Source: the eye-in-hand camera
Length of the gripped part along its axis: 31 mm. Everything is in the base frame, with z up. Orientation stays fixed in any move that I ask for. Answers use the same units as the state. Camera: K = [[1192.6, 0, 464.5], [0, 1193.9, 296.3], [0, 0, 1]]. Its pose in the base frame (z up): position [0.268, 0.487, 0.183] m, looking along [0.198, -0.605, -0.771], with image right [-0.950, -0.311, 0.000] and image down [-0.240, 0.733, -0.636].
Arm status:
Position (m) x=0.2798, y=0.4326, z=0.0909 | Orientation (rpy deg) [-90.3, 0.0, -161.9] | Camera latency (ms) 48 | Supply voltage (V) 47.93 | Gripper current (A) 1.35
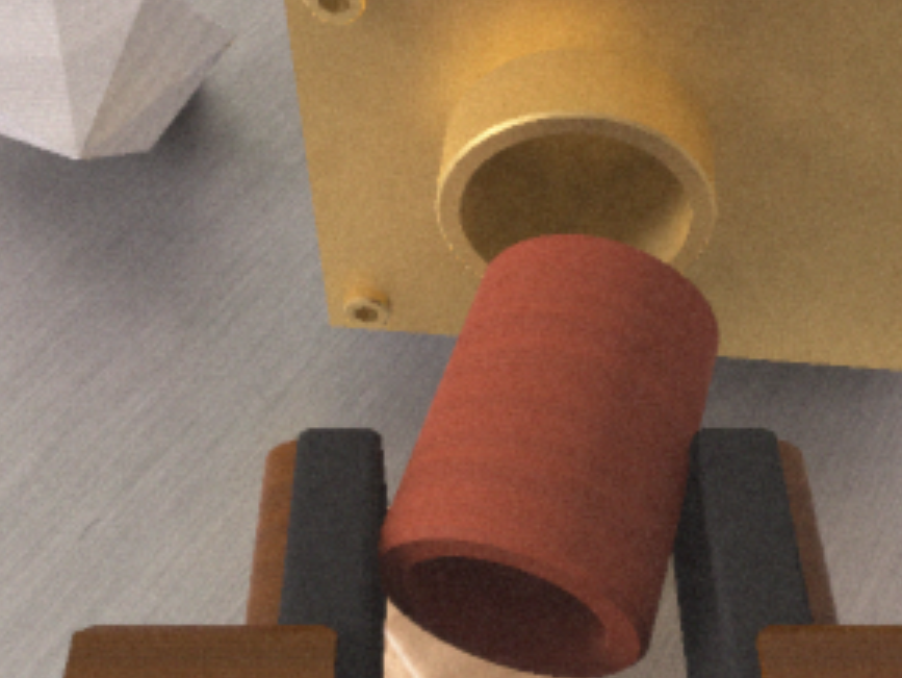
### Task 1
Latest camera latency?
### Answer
48 ms
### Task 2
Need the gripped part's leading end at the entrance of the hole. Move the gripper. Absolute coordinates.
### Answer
x=0.2856, y=0.4189, z=0.0894
